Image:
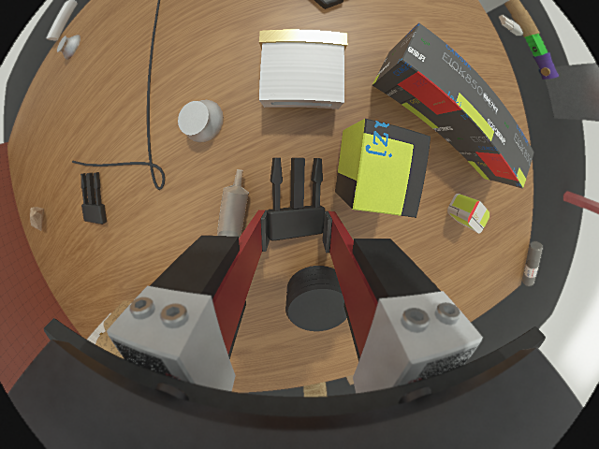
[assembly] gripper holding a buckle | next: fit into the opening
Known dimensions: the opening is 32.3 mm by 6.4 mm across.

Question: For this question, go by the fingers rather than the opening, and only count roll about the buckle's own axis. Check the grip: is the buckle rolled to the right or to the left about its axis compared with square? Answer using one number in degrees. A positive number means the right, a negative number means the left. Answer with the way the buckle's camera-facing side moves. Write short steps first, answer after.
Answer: Across its leading end, its midline runs from (273, 157) to (320, 158)
Square in the fingers, that would run from (272, 157) to (323, 158)
So it's rolled about 24° to the right
=> 24
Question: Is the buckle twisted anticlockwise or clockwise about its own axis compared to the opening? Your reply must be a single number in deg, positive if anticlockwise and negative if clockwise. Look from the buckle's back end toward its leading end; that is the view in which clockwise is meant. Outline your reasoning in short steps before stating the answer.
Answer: Across its leading end, its midline runs from (273, 157) to (320, 158)
Matched to the opening, that would run from (272, 157) to (323, 158)
So it's rolled about 24° clockwise
=> -24
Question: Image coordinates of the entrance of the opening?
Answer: (301, 103)
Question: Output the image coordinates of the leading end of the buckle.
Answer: (298, 157)
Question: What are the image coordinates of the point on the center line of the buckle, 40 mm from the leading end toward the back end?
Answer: (296, 226)
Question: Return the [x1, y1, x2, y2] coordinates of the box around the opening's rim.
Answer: [271, 102, 331, 106]
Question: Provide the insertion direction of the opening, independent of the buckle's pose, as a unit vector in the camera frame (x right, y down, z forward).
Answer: [0.02, -0.95, -0.32]
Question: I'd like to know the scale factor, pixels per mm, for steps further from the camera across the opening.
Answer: 0.4
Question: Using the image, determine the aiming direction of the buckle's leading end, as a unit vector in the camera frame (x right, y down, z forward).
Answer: [0.02, -0.95, -0.32]
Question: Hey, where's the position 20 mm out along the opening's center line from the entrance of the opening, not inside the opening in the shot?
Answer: (300, 139)
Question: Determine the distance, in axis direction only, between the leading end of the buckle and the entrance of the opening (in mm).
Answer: 29.9 mm
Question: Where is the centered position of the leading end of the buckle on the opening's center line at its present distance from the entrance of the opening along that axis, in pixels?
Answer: (300, 157)
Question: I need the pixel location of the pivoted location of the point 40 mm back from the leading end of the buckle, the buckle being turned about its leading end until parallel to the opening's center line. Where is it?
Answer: (296, 226)
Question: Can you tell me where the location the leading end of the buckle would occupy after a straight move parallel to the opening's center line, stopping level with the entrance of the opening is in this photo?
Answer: (299, 105)
